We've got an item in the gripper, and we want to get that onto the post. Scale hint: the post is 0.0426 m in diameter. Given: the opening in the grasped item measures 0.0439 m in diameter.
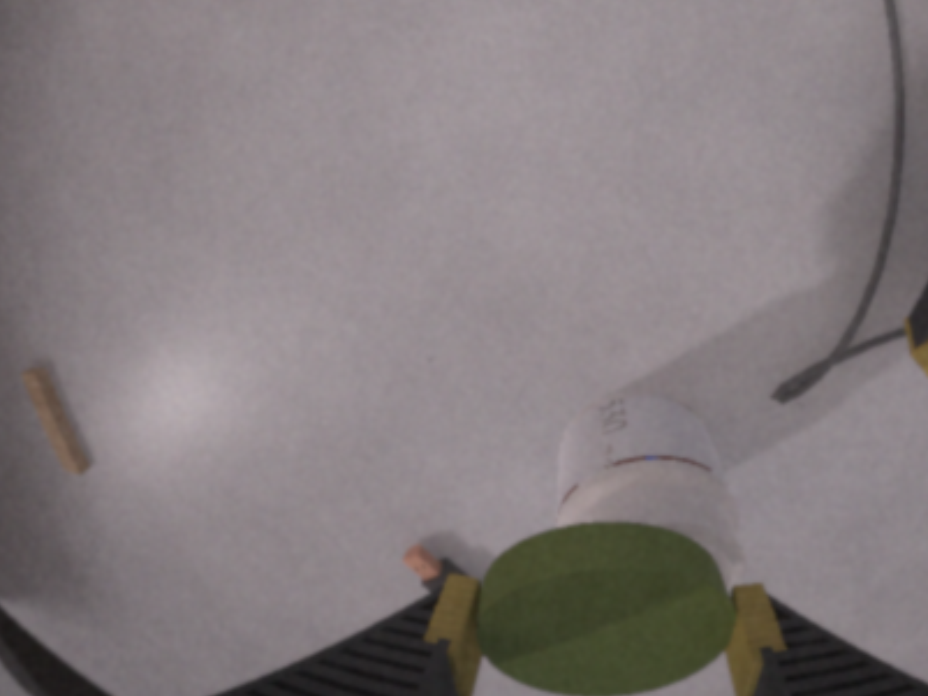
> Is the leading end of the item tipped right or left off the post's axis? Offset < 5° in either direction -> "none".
none
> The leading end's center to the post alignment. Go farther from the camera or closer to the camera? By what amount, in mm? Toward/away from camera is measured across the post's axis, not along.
16 mm farther
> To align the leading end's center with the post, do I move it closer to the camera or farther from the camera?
farther
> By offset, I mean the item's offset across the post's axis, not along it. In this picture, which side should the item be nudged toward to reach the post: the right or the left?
It should be nudged toward the right.
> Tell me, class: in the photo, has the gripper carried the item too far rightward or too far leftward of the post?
It has carried it too far leftward.
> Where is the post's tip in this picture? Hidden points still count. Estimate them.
(659, 585)
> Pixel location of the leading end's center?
(602, 598)
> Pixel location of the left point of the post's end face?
(573, 593)
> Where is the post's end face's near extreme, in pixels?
(654, 529)
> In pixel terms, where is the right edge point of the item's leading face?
(720, 580)
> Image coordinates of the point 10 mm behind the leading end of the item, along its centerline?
(607, 635)
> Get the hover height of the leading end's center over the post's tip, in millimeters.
15
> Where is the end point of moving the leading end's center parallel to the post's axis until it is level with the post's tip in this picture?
(599, 549)
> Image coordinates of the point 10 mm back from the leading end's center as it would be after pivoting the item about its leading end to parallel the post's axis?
(605, 635)
